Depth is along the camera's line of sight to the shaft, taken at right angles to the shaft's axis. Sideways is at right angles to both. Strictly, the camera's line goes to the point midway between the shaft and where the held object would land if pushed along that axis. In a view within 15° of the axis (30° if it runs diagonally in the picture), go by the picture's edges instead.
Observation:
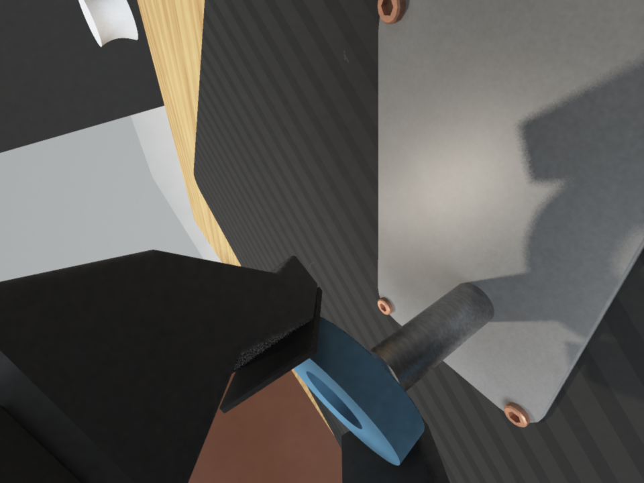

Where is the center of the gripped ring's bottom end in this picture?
(357, 371)

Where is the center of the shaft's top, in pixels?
(382, 373)

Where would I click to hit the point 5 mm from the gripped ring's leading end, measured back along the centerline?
(343, 387)

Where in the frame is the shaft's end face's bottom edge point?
(399, 396)

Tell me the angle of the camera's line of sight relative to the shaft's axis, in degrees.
69°

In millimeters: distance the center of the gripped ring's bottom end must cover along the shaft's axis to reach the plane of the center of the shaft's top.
5 mm

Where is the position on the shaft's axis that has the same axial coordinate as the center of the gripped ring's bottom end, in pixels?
(365, 387)

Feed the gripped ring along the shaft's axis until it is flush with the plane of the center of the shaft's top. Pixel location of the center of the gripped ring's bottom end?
(375, 358)

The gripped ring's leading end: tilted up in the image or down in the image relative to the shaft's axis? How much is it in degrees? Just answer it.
up, 11°

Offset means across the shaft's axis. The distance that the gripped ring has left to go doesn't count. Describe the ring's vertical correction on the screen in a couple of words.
Move it down

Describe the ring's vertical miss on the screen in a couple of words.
Too far up
